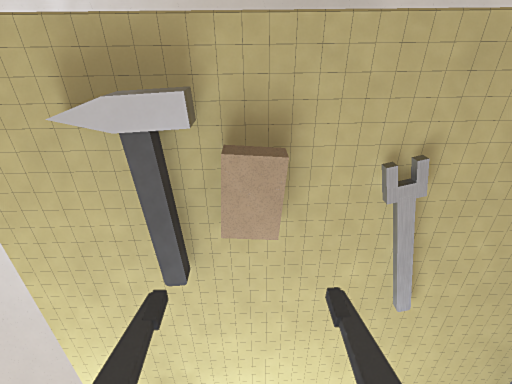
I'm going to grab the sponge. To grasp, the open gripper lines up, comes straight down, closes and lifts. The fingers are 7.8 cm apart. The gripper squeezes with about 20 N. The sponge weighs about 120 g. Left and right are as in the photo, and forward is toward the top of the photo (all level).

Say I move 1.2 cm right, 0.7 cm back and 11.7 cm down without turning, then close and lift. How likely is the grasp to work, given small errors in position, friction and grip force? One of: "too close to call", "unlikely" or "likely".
unlikely

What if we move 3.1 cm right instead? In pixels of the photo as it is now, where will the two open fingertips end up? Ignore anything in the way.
(231, 292) and (387, 290)

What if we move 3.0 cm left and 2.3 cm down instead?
(125, 262) and (263, 261)
